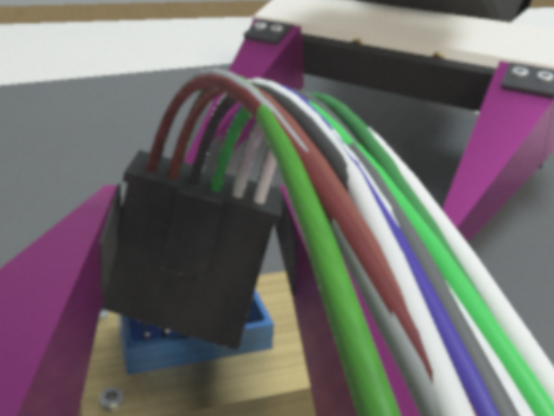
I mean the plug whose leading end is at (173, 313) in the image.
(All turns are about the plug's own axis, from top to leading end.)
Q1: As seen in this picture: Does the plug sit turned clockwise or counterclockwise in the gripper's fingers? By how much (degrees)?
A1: Clockwise, 9 degrees

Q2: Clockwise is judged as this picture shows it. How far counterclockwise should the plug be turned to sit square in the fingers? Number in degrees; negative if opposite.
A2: 9

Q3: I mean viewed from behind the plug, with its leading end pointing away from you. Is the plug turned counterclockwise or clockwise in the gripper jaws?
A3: Clockwise

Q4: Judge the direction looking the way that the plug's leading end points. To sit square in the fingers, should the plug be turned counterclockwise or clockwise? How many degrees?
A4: Counterclockwise, 9 degrees
